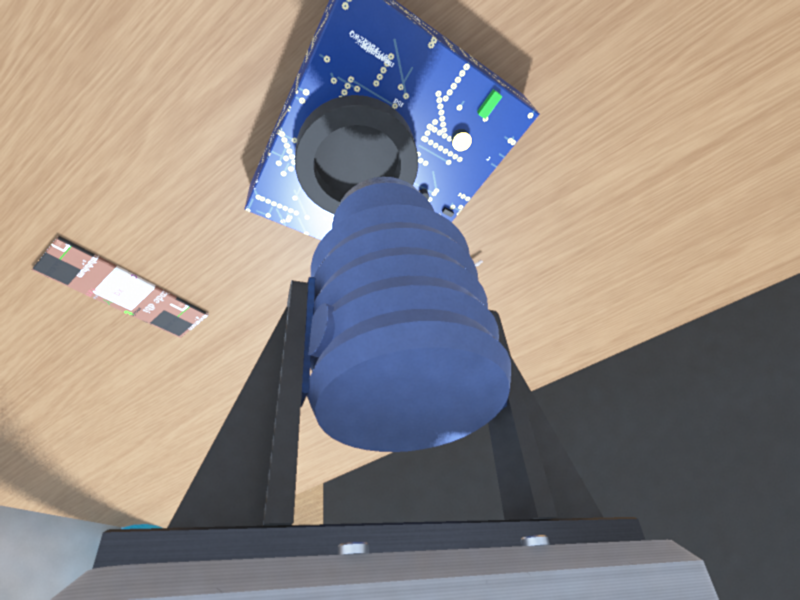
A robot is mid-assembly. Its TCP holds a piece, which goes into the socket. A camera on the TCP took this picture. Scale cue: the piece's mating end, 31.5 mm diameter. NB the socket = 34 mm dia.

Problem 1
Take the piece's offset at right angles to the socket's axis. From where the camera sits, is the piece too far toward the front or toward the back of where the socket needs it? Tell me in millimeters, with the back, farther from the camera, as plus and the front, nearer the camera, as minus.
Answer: +3 mm

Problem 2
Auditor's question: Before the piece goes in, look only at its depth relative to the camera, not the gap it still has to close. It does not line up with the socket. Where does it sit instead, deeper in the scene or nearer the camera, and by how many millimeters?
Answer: Deeper in the scene, 3 mm

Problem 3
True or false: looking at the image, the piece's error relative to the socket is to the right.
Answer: True

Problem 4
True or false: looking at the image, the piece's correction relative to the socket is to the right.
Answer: False

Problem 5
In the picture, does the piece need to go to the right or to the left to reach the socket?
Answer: It needs to go to the left.
